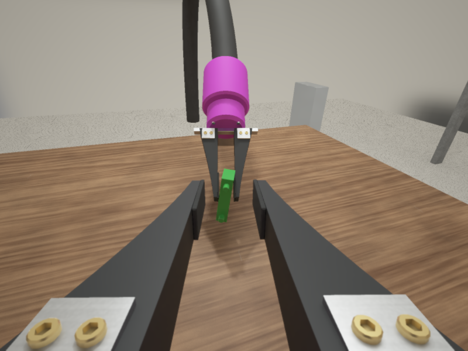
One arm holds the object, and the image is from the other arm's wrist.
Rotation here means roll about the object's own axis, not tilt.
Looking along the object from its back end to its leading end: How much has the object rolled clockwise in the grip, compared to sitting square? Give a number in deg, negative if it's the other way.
-7
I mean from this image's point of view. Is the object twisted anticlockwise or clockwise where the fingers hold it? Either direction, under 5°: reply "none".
clockwise
